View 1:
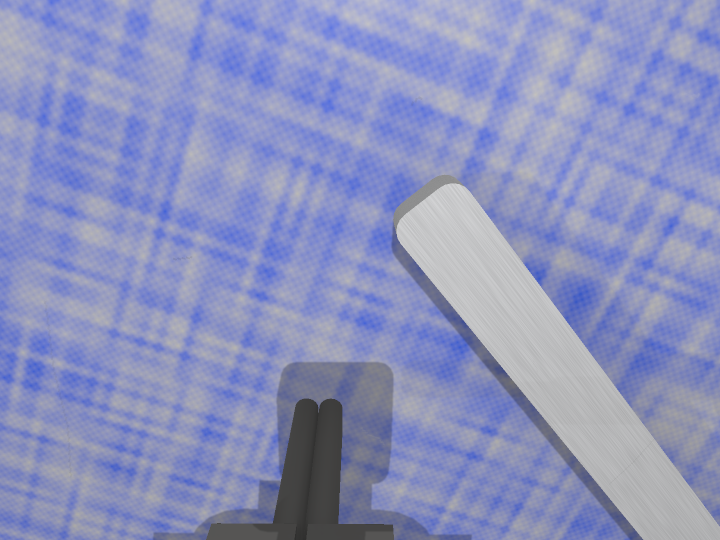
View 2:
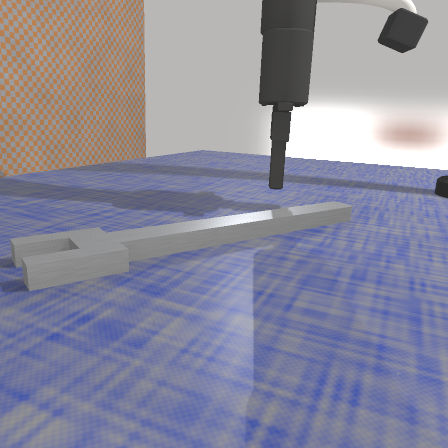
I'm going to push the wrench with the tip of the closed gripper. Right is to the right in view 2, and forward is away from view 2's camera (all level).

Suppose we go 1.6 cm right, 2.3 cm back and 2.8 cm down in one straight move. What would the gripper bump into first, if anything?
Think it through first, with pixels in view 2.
Path of the gripper's tip: [275, 188] to [293, 224]
Height above the table: 1.9 cm to -1.0 cm
After 2.7 cm, a finger hits the table at [291, 212].
Answer: The table
